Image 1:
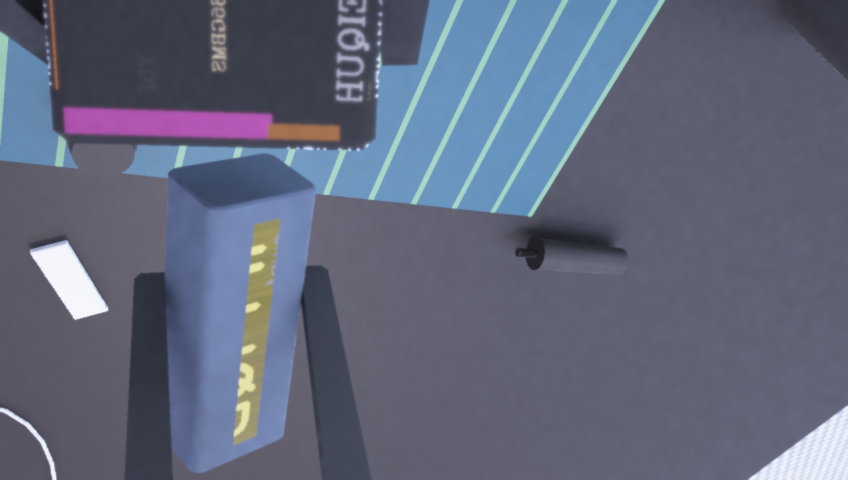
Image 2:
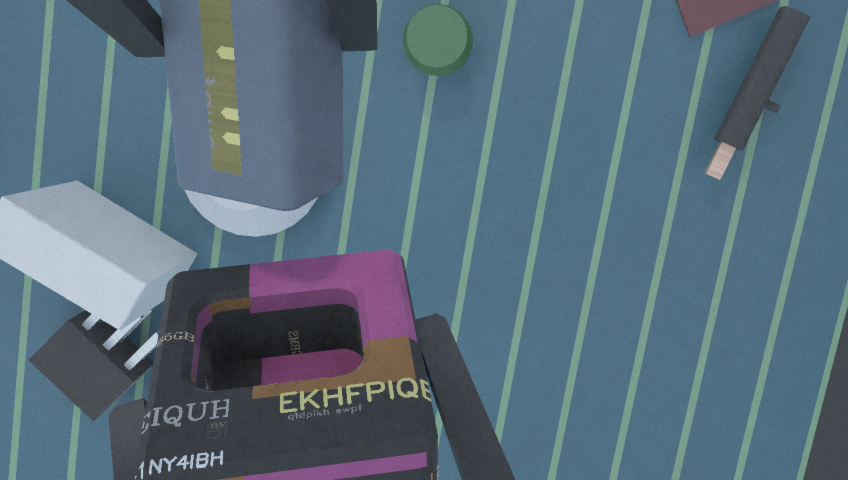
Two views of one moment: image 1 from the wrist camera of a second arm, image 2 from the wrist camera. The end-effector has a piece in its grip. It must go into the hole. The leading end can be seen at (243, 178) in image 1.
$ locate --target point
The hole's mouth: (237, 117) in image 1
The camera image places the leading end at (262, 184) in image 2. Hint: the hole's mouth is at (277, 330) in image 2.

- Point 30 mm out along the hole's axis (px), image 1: (238, 283)
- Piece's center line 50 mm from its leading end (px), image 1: (226, 375)
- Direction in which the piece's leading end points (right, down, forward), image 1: [0.18, -0.86, -0.47]
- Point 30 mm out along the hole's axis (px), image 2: (249, 180)
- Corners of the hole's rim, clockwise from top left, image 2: (197, 297), (355, 280), (365, 367), (186, 388)
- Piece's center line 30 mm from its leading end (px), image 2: (252, 10)
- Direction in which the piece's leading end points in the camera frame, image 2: [-0.03, 0.91, 0.41]
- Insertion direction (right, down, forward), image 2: [0.03, 0.80, 0.60]
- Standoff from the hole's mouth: 16 mm
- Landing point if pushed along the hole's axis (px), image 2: (274, 253)
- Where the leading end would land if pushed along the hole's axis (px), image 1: (243, 99)

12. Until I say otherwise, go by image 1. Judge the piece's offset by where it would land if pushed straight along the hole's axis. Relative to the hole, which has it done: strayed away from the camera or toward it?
away

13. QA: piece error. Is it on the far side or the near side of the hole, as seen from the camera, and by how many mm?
Far side, 21 mm

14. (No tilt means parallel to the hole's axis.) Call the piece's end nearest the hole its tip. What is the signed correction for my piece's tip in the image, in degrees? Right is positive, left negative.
-4°

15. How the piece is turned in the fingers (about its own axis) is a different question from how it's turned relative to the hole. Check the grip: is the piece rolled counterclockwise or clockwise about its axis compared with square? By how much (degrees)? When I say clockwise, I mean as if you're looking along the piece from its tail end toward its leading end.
Clockwise, 26°

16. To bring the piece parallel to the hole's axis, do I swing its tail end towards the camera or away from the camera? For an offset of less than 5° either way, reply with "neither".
Towards

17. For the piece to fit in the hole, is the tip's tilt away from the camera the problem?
No

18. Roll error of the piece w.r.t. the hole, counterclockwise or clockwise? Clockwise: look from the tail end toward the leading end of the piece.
Clockwise

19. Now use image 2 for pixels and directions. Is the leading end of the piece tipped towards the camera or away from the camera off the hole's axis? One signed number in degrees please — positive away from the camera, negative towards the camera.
-12

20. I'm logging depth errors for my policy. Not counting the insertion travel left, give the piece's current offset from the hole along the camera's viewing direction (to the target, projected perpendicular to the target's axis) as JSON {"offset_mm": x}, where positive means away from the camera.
{"offset_mm": 21}

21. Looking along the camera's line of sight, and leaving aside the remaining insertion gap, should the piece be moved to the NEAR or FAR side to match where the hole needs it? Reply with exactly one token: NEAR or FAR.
NEAR
